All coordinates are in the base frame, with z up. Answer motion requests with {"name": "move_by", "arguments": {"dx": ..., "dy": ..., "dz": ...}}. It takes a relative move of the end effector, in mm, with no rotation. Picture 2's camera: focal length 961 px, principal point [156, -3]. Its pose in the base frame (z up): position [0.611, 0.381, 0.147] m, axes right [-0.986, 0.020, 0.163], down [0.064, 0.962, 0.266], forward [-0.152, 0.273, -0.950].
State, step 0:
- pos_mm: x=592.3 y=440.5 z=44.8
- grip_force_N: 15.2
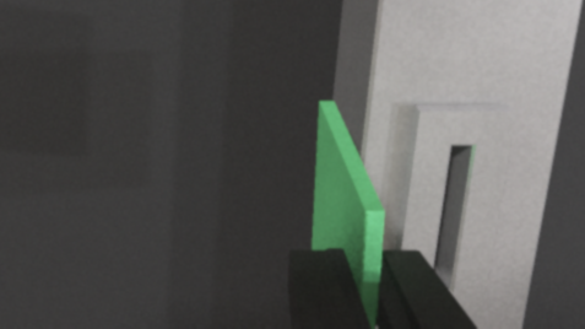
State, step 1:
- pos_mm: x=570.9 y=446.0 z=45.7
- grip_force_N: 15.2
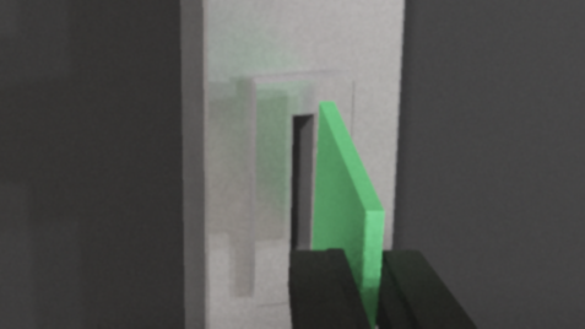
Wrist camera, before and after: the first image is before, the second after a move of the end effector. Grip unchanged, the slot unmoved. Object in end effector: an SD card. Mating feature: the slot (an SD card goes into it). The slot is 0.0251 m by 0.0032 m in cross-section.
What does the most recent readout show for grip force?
15.2 N
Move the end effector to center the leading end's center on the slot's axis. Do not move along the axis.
{"name": "move_by", "arguments": {"dx": 1.8, "dy": 4.2, "dz": 0.0}}
